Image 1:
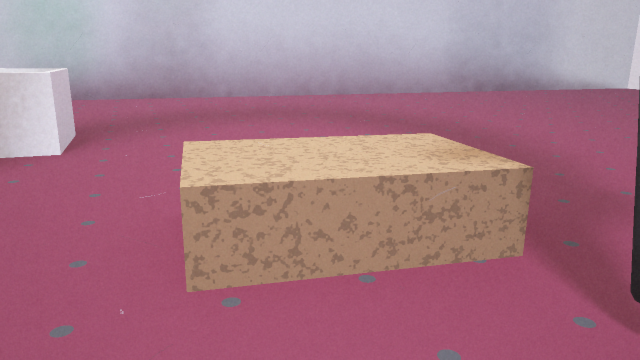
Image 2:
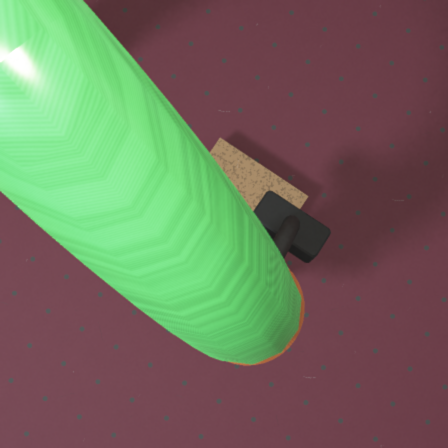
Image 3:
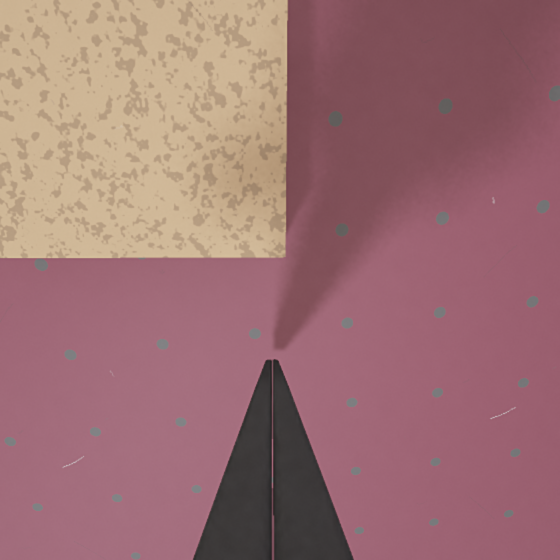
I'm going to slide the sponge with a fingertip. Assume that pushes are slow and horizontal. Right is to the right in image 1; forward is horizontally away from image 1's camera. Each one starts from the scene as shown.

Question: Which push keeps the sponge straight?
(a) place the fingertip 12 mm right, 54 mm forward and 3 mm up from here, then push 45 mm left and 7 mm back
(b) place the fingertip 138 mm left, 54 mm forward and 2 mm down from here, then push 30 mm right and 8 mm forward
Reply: (b)

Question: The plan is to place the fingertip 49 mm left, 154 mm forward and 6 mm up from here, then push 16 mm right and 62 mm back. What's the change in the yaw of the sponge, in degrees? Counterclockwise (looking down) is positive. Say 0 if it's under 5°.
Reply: -16

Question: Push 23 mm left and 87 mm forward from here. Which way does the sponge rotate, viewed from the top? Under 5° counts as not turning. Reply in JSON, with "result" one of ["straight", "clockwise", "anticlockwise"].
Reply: {"result": "anticlockwise"}

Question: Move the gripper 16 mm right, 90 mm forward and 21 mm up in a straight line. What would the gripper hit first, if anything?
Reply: Nothing

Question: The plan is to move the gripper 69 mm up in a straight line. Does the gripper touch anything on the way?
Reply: No

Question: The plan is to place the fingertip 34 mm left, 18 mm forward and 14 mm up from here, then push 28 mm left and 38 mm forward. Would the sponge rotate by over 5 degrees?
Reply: No

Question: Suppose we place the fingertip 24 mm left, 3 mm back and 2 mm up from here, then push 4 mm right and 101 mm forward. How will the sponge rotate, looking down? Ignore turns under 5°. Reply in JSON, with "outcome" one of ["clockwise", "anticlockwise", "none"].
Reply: {"outcome": "anticlockwise"}

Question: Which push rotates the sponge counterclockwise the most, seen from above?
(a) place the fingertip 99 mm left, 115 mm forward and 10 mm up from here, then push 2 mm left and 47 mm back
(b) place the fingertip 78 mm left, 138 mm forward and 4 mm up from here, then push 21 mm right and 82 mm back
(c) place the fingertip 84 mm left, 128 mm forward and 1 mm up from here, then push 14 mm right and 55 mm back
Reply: (a)

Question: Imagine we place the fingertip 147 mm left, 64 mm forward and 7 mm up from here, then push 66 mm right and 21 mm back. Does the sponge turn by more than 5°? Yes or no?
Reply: Yes
